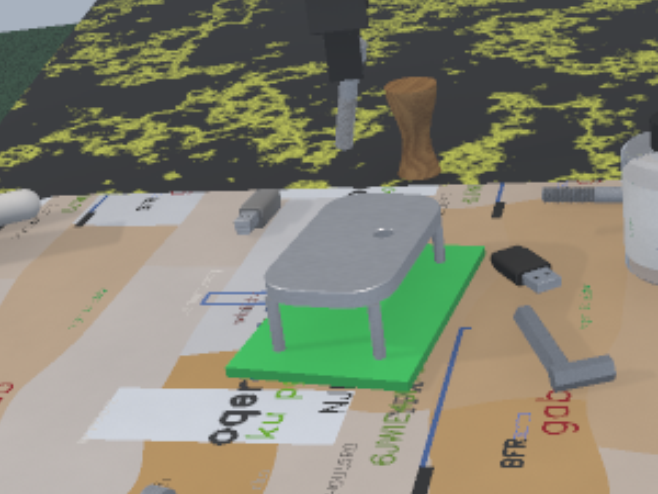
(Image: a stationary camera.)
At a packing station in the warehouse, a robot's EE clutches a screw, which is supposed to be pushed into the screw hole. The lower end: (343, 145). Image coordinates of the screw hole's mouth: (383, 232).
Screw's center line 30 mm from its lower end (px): (348, 84)
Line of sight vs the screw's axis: 59°
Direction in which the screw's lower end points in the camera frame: [-0.09, 0.84, 0.54]
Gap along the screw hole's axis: 25.3 mm
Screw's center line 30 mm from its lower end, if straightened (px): (335, 79)
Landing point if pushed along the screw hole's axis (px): (350, 199)
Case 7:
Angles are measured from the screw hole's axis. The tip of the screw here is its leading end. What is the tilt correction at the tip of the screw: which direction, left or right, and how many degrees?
Right, 11°
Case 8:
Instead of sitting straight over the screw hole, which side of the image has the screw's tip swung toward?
Left
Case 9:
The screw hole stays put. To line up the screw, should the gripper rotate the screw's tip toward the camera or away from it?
Rotate the tip 12° toward the camera.
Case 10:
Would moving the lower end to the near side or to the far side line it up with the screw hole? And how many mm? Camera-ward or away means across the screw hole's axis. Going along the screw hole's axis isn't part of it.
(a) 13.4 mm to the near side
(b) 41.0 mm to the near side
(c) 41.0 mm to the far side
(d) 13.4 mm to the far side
b
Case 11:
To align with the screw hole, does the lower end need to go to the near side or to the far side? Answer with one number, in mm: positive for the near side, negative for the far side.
41.0
